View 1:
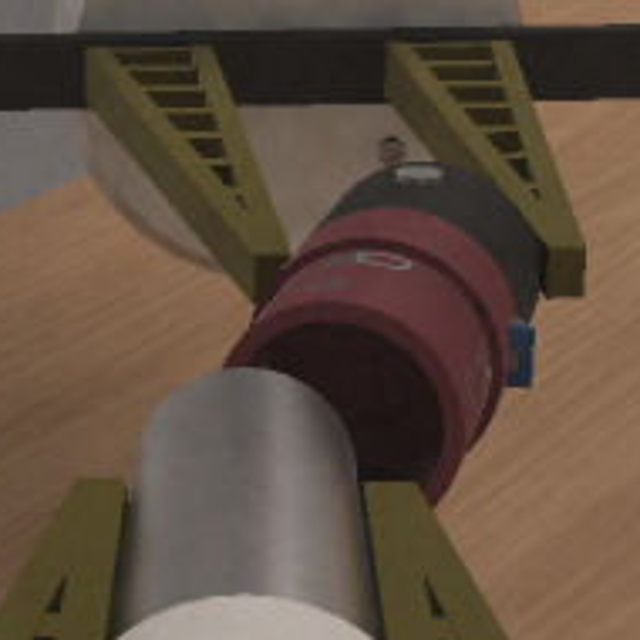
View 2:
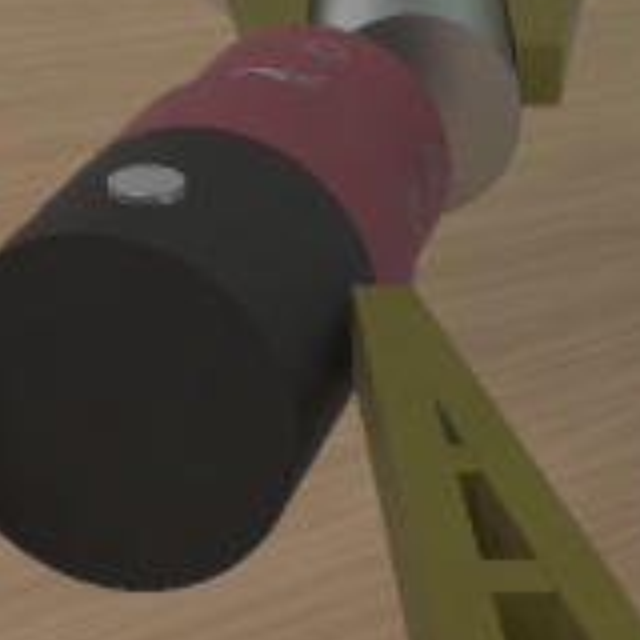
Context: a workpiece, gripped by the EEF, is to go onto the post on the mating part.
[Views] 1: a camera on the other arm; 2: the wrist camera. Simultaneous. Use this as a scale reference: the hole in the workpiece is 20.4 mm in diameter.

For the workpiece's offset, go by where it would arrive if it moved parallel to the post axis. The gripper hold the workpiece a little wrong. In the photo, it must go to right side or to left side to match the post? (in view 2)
Right side
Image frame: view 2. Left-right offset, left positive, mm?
8.6 mm
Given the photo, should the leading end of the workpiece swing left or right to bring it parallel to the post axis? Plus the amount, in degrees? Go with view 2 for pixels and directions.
14° left
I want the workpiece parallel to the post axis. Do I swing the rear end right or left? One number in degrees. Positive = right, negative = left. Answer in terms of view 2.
14
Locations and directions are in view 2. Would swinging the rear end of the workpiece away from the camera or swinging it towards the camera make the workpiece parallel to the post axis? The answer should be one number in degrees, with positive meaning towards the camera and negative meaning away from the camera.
0
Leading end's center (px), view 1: (336, 424)
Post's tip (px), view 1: (244, 471)
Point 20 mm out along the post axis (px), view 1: (244, 392)
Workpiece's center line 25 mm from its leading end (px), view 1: (384, 342)
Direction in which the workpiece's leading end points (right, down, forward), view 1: [-0.28, 0.28, -0.92]
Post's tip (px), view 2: (411, 117)
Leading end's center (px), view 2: (314, 155)
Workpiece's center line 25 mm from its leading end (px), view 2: (228, 264)
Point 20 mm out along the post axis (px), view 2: (416, 197)
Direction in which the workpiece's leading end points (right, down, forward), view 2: [0.34, -0.31, 0.89]
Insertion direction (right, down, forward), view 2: [0.09, -0.31, 0.94]
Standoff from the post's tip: 11.0 mm
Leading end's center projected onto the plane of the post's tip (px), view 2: (316, 114)
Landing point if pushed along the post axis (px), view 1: (341, 470)
